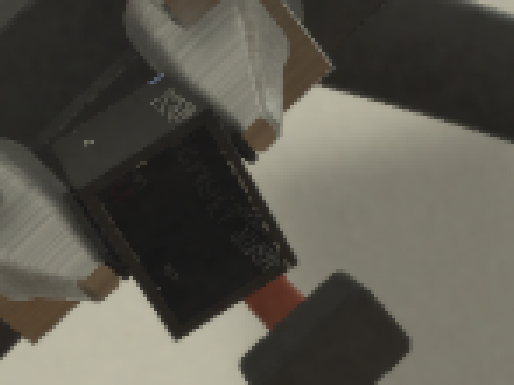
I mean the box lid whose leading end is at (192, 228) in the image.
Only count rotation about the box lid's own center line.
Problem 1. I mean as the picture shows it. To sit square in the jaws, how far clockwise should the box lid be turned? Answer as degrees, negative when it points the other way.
-11
